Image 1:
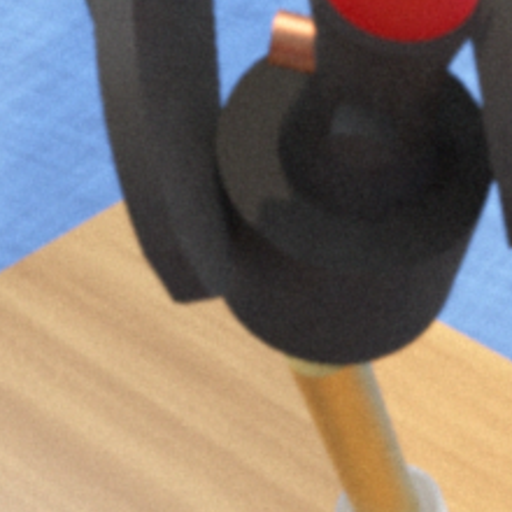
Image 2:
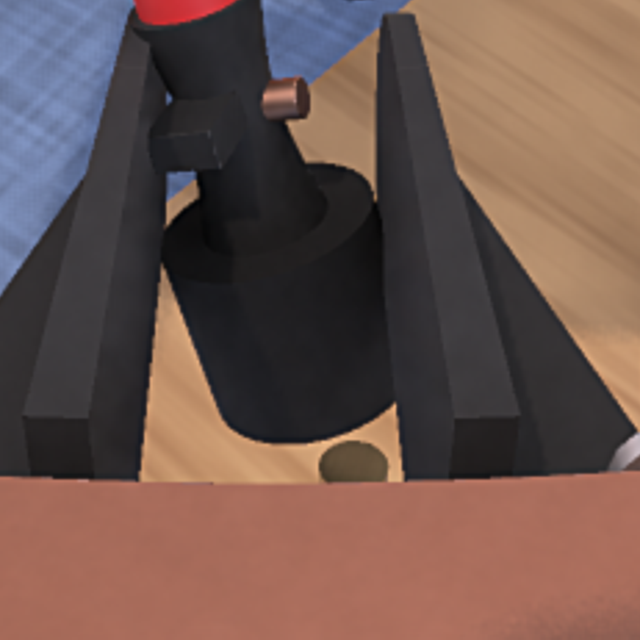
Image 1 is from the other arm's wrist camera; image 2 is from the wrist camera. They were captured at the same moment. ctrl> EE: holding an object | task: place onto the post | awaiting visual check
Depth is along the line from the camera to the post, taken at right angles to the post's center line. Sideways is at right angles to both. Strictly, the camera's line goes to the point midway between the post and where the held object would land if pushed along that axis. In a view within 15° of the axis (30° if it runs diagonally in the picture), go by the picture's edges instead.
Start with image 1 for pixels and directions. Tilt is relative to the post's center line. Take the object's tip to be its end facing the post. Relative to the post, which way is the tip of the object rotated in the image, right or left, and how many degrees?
Left, 13 degrees
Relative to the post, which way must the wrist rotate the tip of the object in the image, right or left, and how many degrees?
Right, 13 degrees
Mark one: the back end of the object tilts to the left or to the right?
right
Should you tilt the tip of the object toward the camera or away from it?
toward
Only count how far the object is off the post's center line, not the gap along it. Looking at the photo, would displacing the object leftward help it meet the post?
Yes
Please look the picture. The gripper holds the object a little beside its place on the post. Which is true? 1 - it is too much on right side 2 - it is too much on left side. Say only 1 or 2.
1
